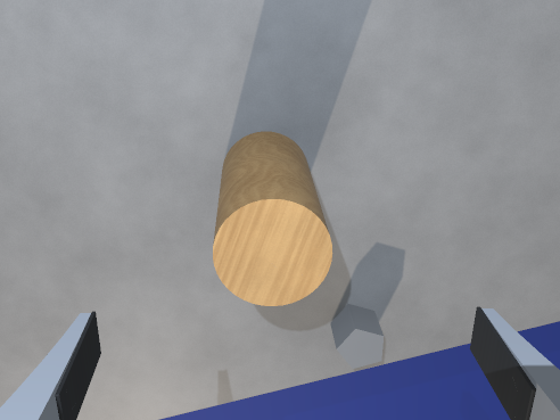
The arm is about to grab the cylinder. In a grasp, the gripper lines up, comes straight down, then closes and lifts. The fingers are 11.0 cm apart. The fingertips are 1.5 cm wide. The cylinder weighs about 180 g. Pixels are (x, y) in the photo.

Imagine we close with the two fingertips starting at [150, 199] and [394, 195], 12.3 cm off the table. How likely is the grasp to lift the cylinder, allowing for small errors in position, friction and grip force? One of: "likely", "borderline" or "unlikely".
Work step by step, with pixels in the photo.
Way in: clear.
Between the pads: nothing. They close 0.4 cm short of it.
Answer: unlikely
